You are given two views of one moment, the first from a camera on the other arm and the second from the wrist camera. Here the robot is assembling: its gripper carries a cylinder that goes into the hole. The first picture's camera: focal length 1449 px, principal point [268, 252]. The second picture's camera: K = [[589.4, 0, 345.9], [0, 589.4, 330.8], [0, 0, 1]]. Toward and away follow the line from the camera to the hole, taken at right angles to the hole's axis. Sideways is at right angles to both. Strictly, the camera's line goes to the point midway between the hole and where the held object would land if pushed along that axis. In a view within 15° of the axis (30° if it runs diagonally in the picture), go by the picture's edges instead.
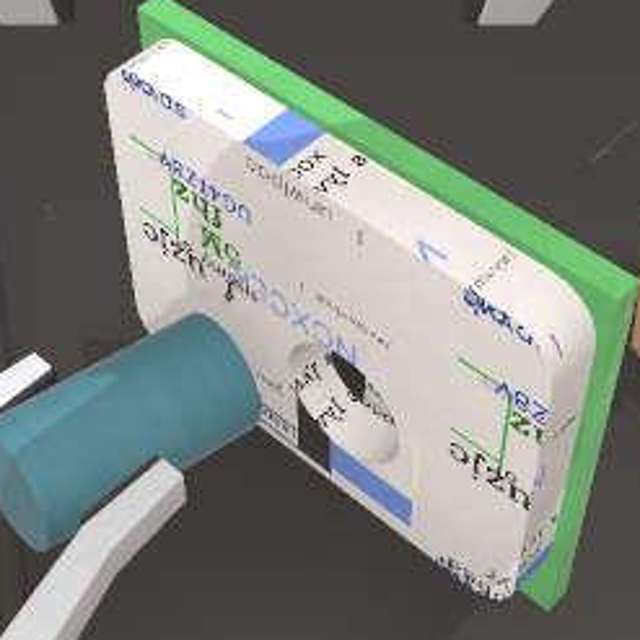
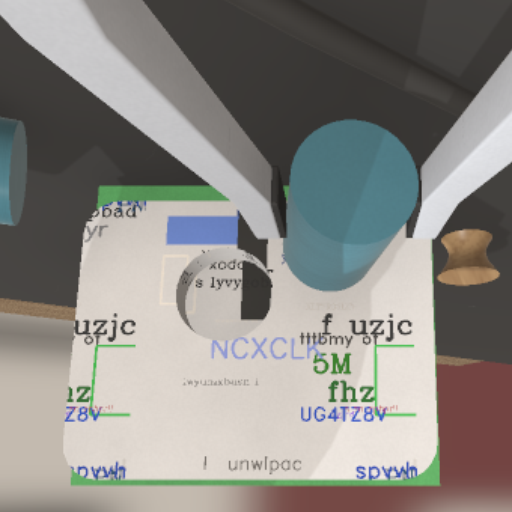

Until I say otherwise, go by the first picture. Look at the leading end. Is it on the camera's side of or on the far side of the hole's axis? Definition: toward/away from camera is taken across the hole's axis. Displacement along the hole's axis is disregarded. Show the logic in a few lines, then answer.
The first picture: leading end at [220, 371], hole at [342, 403]
The second picture: leading end at [329, 246], hole at [224, 293]
Let g be the gap along the axis, d the offset away from the first picture's camera, and s the offset downward in the first picture
s ≈ -20.7 mm
In the first picture it looks 14.7 mm out along the axis: 0.89 g + 0.45 d + 0.02 s = 14.7
In the second picture it looks 32.7 mm across the axis (right is positive): 0.91 d - 0.41 s = 32.7
Solving: g = 3.5 mm, d = 26.6 mm
Final answer: far side
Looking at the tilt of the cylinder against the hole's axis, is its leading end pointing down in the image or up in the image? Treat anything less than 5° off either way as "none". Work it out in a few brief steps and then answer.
Leading end at [220, 371]
50 mm back along its center line: [12, 488]
If it were straight, that would be at [35, 523]
The difference has a component of 41.9 px up in the image
At about 5.21 px/mm, that's 41.9 / 5.21 = 8.0 mm
Its rear end leans asin(8.0 / 50) = 9° that way, so its leading end points down in the image
Final answer: down
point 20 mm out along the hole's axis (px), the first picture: [270, 467]
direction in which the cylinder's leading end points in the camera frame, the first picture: [0.78, -0.41, 0.47]
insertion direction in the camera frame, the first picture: [0.69, -0.54, 0.47]
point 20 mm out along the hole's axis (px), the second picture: [208, 272]
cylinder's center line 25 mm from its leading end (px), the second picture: [339, 219]
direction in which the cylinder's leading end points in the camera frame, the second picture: [-0.14, 0.12, 0.98]
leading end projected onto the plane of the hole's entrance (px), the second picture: [329, 250]
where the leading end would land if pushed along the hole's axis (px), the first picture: [232, 361]
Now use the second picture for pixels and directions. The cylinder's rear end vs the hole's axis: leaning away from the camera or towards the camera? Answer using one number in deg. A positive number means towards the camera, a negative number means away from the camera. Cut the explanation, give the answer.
7
